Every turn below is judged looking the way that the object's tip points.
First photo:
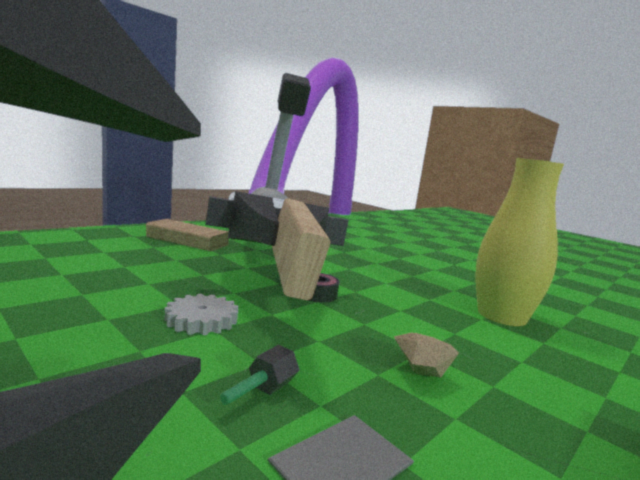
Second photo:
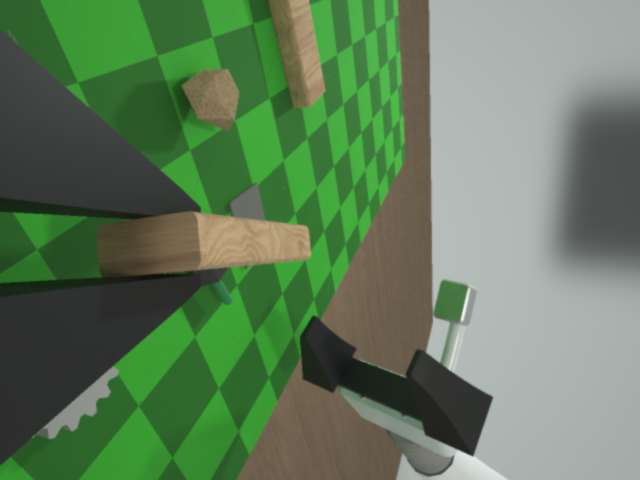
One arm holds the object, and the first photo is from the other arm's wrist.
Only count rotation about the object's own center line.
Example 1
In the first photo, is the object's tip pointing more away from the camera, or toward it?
toward
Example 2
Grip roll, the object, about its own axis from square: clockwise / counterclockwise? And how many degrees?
counterclockwise, 6°
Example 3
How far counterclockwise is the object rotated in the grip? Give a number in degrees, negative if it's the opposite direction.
6
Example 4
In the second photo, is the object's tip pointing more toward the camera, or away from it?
away
